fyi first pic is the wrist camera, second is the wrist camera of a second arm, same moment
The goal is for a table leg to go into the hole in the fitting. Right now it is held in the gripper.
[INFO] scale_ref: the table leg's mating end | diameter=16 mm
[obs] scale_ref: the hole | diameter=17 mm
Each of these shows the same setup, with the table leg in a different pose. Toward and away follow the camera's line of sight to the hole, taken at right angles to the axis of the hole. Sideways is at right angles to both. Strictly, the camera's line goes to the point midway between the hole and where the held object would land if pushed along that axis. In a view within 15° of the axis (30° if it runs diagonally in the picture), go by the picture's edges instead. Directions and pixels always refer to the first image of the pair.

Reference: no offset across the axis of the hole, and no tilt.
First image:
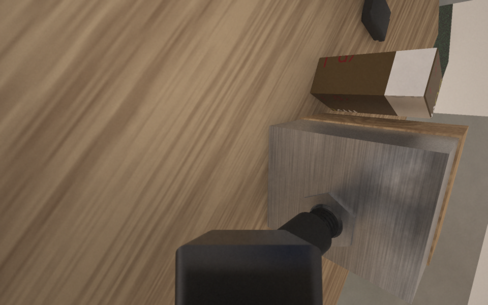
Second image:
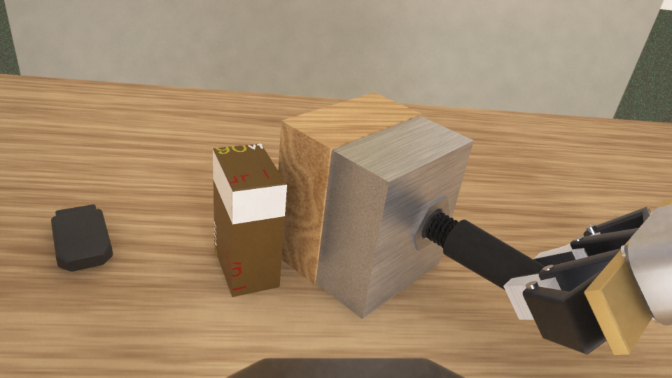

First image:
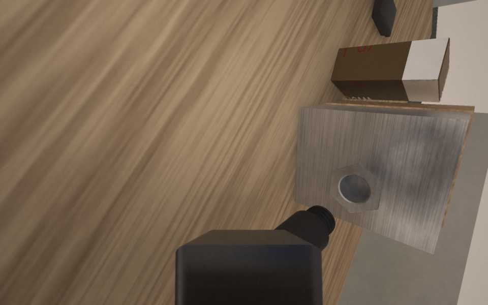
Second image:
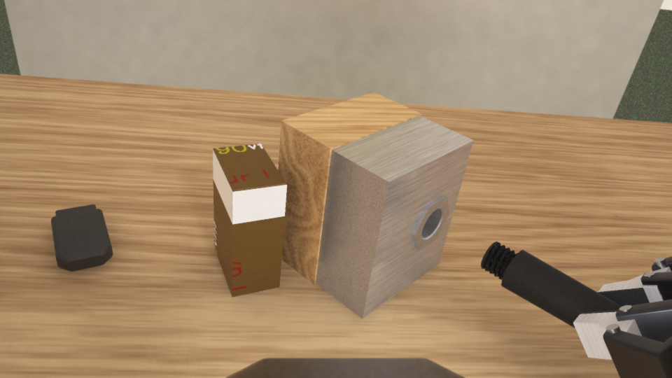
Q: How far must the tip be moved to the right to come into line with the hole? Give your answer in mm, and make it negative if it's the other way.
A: 4.8
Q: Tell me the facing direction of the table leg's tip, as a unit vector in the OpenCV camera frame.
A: [0.69, -0.22, 0.69]

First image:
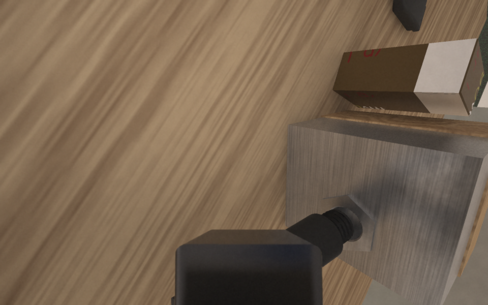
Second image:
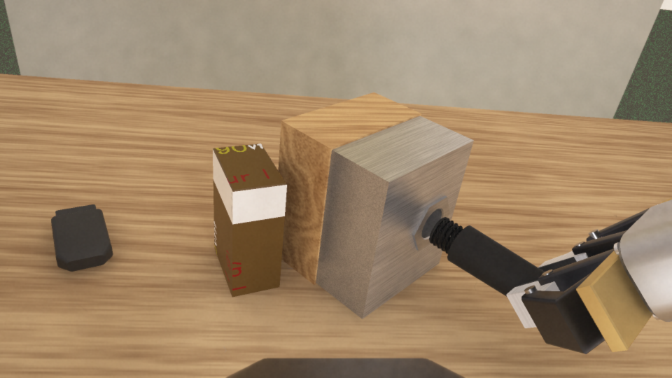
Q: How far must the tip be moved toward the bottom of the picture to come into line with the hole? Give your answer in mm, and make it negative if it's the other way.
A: 1.1
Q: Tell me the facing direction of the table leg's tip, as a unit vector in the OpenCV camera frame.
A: [0.81, -0.22, 0.55]

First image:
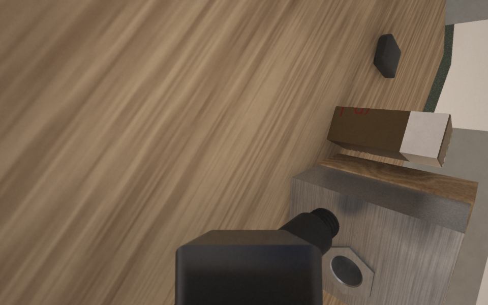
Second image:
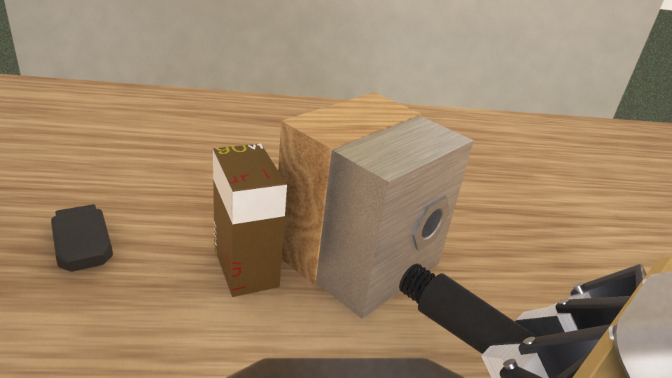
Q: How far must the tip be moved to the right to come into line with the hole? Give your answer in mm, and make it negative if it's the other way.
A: 22.8
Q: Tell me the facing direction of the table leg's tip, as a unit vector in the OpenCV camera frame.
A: [0.72, -0.20, 0.66]

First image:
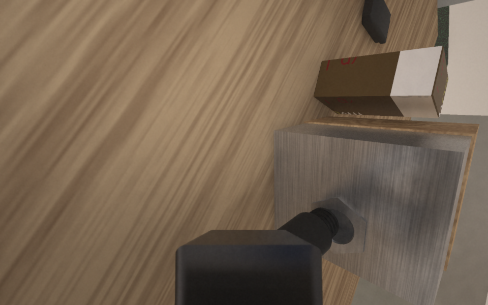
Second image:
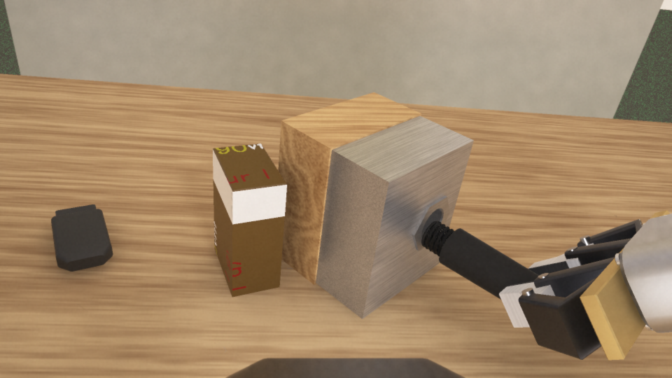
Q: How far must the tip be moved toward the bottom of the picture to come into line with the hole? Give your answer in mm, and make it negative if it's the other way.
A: 4.9
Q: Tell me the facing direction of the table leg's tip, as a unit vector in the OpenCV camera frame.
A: [0.72, -0.21, 0.67]

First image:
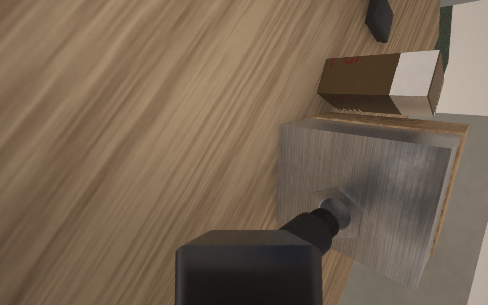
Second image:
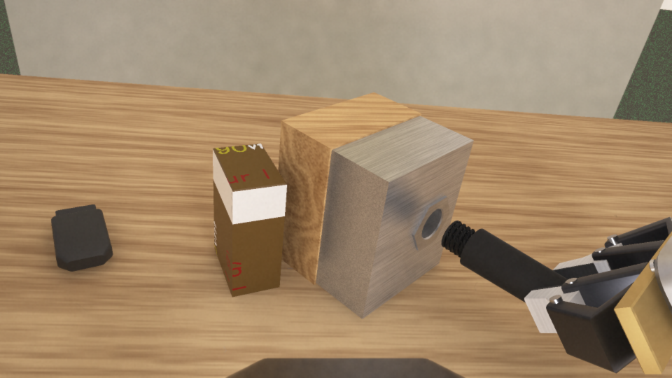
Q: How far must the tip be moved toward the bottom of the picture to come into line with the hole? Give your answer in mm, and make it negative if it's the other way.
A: -0.4
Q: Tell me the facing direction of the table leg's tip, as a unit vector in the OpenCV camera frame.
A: [0.72, -0.20, 0.67]
